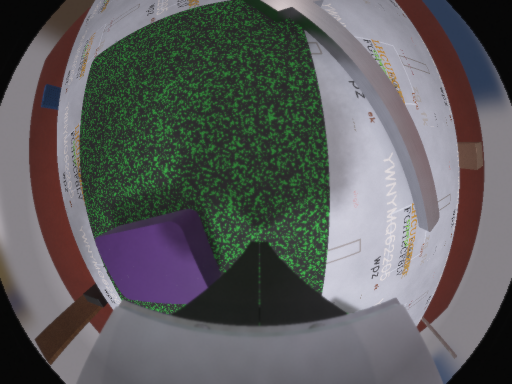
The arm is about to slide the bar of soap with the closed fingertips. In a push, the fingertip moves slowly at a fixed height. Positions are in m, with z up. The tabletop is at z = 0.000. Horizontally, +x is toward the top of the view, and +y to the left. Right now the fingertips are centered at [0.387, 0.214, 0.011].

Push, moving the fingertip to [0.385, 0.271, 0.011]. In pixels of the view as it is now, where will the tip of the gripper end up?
[173, 240]

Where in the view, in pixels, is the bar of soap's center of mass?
[151, 261]

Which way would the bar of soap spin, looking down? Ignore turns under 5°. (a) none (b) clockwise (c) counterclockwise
c

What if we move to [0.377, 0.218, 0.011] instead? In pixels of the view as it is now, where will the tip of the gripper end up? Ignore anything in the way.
[253, 256]
